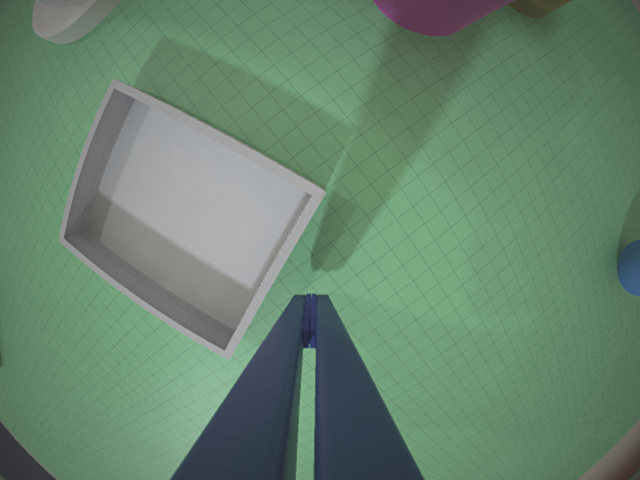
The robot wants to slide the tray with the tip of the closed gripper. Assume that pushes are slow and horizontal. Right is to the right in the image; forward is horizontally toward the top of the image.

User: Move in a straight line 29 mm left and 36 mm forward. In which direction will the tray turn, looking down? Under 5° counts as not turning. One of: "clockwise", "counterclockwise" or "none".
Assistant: counterclockwise

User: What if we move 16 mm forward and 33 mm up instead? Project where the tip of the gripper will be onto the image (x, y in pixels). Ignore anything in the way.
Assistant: (308, 299)

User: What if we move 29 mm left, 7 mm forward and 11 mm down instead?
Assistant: (254, 278)

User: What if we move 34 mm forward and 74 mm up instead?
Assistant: (301, 300)

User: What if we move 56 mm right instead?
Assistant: (427, 297)
